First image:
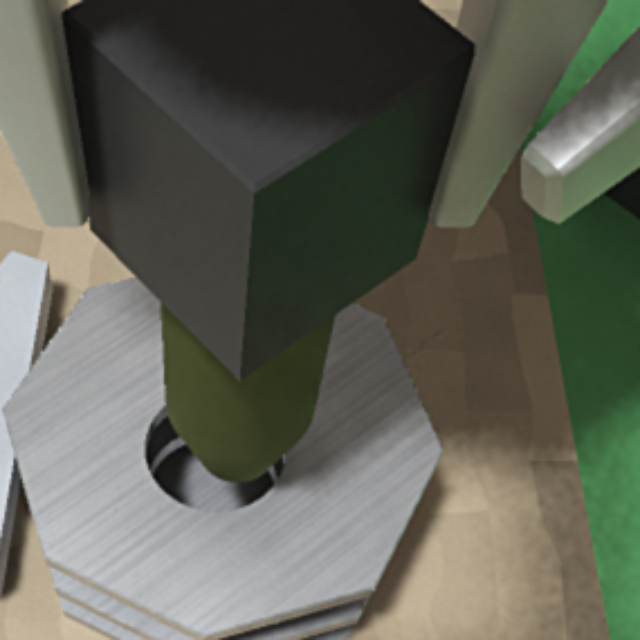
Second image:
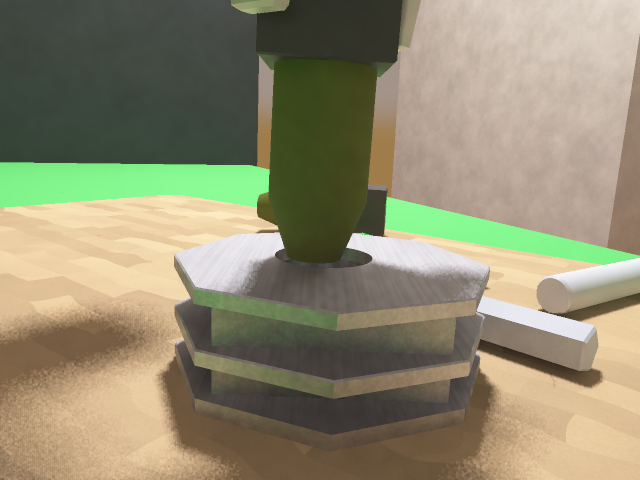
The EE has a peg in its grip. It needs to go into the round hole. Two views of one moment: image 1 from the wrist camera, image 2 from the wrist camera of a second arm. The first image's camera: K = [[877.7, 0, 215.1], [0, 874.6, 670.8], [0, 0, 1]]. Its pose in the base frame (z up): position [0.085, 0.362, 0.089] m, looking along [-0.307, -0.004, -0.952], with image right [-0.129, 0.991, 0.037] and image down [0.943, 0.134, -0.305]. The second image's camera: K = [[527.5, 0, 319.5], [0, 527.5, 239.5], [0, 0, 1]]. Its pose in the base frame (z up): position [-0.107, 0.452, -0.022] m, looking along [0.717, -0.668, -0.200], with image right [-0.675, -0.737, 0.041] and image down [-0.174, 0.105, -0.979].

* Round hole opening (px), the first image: x=215, y=448
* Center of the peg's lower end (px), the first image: x=236, y=449
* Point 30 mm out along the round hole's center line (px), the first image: x=222, y=343
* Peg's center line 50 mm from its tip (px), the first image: x=253, y=239
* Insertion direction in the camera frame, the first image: [-0.04, 0.30, 0.95]
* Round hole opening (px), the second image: x=323, y=255
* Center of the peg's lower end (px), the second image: x=313, y=256
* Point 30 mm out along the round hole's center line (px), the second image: x=328, y=144
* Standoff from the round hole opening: 0.03 cm
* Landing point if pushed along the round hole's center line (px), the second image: x=313, y=257
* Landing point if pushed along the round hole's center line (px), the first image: x=236, y=450

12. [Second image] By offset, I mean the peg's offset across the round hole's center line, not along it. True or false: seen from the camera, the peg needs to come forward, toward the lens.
False

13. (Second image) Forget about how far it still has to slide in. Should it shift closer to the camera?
No

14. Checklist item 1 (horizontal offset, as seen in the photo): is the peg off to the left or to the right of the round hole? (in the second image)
Left

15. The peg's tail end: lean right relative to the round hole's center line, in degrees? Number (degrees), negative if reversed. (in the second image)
1.3

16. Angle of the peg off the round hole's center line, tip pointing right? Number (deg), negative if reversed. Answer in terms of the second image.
-1.3
